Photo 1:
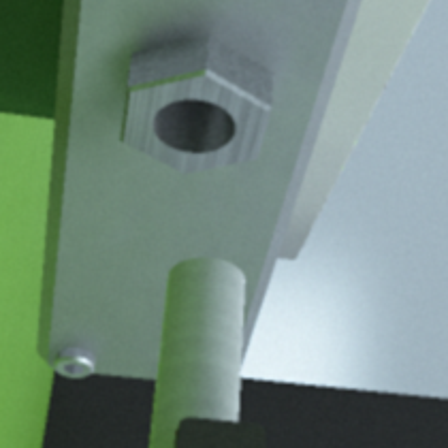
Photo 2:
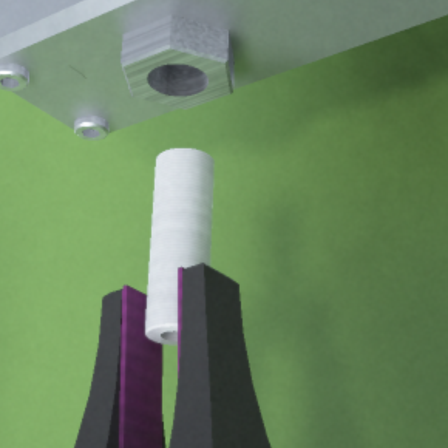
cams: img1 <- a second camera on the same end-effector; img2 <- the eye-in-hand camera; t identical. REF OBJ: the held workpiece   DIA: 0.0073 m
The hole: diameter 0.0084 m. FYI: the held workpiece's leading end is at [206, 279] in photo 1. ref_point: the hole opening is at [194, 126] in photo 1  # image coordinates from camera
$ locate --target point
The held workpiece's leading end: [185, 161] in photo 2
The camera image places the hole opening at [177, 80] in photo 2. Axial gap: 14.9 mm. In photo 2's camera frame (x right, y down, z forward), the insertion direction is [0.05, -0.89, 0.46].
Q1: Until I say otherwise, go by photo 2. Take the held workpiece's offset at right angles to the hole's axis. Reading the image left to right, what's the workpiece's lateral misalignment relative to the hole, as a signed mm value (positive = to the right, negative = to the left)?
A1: +2 mm
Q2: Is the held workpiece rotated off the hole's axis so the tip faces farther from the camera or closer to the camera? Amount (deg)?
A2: 0°
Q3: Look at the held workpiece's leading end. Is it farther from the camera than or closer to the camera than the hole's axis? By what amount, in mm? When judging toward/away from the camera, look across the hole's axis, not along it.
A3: 5 mm closer
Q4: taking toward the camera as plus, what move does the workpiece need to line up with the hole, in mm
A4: -5 mm
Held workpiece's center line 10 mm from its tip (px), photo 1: [198, 375]
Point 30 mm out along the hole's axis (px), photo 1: [167, 403]
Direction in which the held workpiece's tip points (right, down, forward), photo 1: [0.00, -0.71, 0.70]
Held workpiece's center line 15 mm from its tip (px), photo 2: [179, 273]
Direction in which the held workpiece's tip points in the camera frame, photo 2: [0.05, -0.89, 0.46]
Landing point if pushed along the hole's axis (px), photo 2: [190, 61]
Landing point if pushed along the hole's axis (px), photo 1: [215, 156]
